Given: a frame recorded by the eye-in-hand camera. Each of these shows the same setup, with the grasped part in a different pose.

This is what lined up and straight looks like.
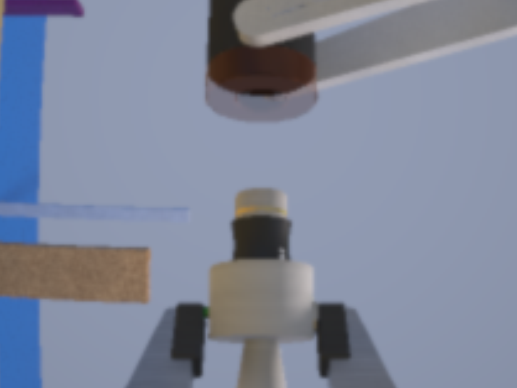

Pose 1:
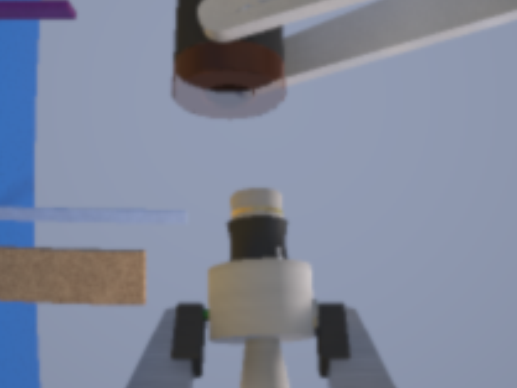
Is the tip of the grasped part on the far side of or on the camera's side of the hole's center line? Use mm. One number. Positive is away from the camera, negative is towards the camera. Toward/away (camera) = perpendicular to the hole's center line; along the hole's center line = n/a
1.7
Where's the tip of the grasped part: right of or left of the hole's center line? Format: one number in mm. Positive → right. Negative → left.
6.0
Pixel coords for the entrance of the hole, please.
(228, 96)
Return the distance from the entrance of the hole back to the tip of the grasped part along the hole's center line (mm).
23.0

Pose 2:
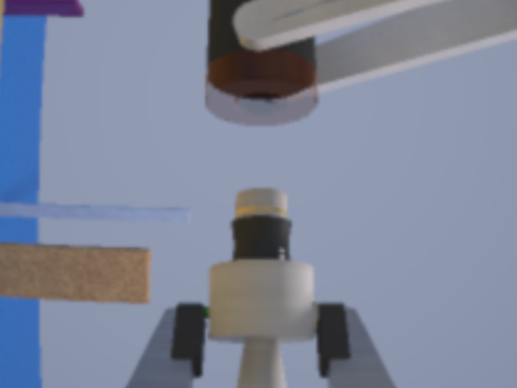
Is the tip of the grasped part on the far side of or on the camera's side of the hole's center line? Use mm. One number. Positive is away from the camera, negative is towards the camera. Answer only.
0.1
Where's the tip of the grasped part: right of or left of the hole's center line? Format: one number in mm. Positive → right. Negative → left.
0.0
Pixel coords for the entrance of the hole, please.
(261, 104)
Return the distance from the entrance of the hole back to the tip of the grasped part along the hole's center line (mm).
21.7

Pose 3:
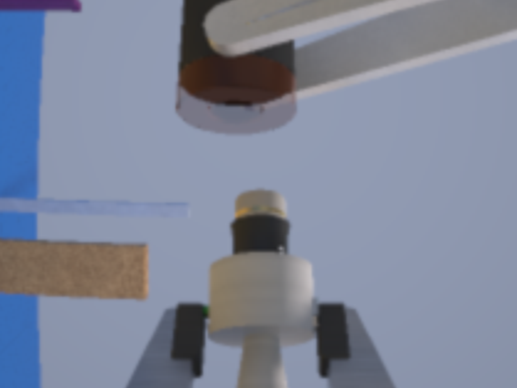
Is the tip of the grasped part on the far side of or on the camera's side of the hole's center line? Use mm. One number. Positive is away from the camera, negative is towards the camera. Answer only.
10.8
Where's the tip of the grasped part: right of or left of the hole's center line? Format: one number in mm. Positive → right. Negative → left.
5.4
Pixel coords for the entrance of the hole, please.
(235, 112)
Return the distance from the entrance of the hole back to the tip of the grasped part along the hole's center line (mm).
16.4

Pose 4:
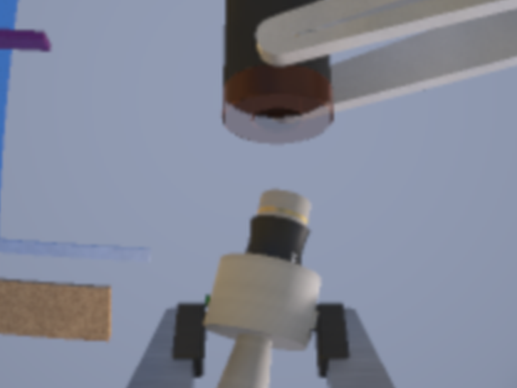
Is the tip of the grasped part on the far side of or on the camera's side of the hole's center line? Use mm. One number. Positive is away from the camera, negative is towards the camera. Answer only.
0.0
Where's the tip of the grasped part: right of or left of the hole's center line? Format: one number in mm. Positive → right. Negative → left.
1.5
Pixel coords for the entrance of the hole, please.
(277, 120)
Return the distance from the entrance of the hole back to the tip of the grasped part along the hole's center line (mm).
19.5
